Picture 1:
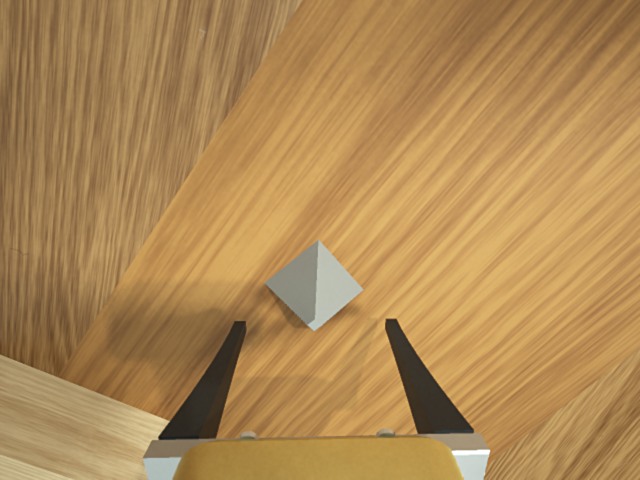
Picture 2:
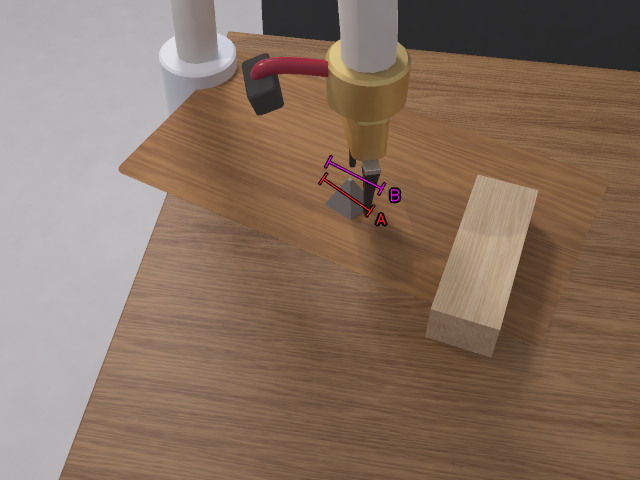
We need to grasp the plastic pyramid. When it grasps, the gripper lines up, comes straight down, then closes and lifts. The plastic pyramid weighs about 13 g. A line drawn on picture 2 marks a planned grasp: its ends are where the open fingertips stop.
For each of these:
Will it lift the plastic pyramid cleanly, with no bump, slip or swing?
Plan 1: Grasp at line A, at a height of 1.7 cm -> Yes.
